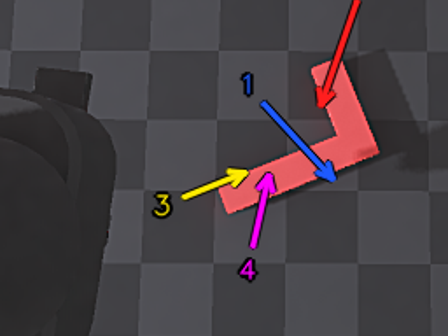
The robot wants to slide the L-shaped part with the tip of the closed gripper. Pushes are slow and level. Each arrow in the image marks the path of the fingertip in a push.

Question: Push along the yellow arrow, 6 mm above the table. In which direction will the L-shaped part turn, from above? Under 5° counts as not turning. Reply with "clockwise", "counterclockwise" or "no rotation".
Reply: no rotation
